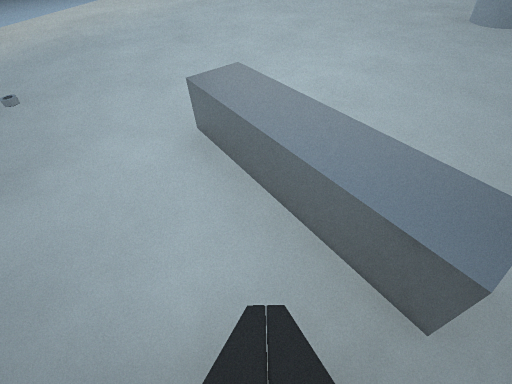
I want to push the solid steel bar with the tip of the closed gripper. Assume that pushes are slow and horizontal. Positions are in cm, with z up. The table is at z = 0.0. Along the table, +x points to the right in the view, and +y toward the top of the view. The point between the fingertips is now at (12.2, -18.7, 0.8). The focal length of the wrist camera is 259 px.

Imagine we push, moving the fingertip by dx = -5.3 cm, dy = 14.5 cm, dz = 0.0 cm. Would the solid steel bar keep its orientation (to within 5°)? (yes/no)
yes
